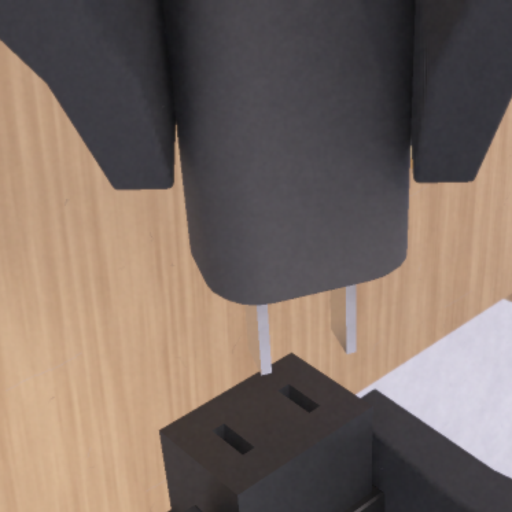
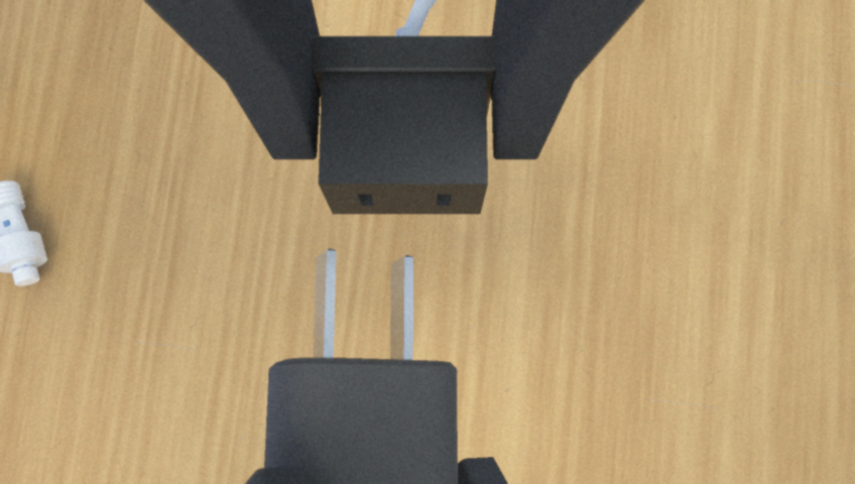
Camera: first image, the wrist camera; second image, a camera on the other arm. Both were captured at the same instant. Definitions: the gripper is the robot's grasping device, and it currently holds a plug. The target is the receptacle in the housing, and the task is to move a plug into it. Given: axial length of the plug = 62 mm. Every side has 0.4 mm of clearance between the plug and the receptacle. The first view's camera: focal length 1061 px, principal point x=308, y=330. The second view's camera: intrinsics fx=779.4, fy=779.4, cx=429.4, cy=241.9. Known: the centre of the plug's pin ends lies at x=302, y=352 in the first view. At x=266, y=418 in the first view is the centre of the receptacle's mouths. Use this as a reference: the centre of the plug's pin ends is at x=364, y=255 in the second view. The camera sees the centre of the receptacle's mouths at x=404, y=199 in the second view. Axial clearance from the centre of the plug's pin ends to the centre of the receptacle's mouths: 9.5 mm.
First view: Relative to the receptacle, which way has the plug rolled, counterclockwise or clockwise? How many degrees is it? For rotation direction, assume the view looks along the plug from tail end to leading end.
Clockwise, 23°
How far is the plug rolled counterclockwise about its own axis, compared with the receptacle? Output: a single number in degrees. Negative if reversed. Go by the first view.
-23
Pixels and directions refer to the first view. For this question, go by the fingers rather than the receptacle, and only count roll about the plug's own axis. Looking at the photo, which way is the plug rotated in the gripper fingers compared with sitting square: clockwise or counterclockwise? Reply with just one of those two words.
counterclockwise
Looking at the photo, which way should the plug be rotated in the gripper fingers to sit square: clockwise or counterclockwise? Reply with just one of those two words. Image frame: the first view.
clockwise
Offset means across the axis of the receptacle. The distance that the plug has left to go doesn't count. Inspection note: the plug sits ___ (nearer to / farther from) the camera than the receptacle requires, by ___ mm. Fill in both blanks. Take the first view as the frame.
Farther from, 3 mm
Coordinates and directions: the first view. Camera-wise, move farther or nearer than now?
Nearer
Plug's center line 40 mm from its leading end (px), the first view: x=291, y=93
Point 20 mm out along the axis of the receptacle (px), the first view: x=258, y=308
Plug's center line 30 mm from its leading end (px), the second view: x=361, y=450
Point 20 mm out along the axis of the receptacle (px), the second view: x=404, y=322
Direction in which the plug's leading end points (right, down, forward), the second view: [0.00, -0.98, 0.22]
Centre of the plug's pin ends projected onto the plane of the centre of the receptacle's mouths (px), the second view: x=365, y=197
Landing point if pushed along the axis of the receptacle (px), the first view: x=304, y=402
